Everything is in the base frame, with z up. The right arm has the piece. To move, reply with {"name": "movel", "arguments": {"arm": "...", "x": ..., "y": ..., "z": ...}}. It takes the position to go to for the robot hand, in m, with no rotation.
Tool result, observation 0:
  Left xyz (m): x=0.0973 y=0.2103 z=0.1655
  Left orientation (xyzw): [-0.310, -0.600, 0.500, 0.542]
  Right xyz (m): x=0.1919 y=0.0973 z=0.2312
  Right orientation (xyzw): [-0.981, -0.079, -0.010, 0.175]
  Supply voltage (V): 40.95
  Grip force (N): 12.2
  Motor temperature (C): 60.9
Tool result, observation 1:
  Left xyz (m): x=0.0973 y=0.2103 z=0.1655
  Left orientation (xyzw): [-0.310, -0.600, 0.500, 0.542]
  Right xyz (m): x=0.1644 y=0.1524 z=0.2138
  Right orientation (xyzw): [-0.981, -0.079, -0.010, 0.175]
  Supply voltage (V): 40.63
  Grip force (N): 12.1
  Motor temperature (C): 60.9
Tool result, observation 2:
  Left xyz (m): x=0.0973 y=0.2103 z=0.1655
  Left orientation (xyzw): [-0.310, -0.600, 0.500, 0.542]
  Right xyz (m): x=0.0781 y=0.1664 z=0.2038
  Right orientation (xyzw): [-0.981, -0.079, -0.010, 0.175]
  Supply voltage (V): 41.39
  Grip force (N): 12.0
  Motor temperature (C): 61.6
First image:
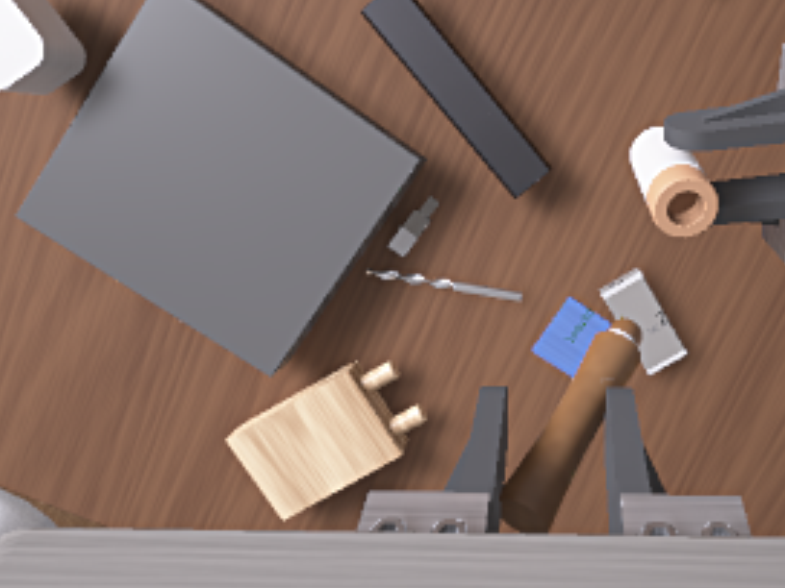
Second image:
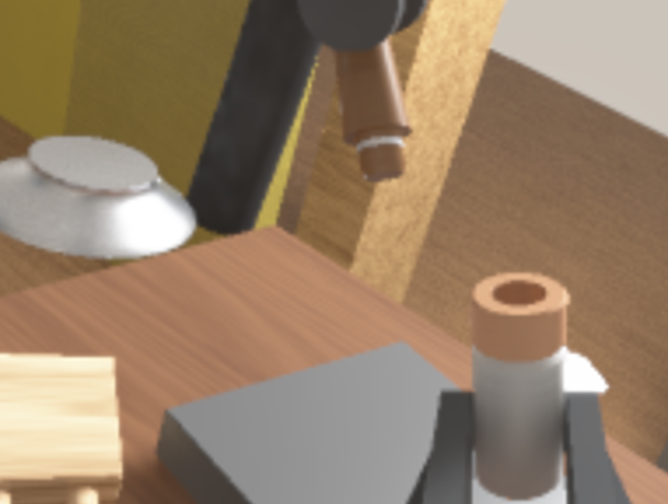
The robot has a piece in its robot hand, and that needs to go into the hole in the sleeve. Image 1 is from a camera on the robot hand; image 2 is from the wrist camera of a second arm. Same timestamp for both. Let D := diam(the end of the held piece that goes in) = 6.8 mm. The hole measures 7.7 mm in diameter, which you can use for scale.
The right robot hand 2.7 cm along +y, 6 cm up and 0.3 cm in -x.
{"name": "movel", "arguments": {"arm": "right", "x": 0.0751, "y": 0.1934, "z": 0.2638}}
